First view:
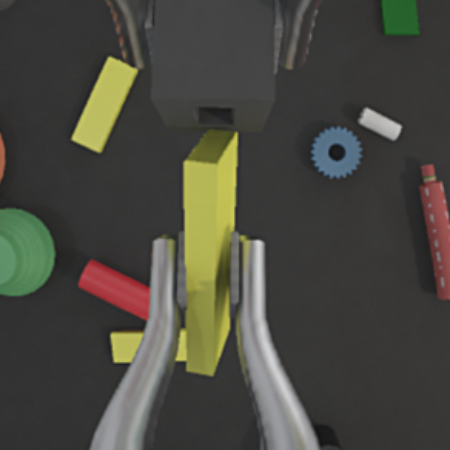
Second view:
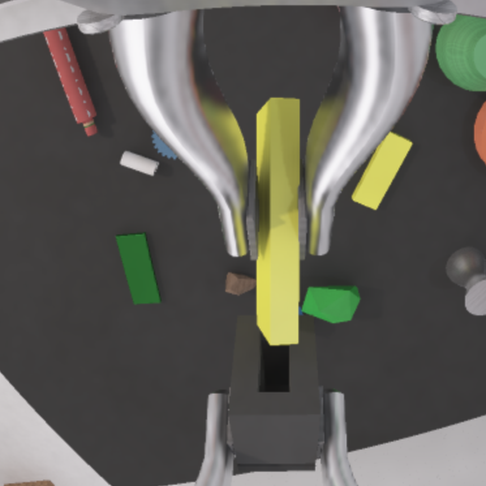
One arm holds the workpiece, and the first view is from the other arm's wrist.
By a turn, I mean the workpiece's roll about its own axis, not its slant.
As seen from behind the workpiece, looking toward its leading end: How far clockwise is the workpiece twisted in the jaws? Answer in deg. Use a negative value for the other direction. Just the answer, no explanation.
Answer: -12.6

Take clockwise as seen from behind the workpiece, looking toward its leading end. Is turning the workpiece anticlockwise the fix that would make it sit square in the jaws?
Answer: no

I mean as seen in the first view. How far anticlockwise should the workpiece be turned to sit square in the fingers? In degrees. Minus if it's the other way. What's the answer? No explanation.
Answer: +12.6

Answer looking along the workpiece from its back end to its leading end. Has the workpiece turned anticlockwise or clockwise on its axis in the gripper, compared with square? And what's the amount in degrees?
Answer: anticlockwise, 12.6°
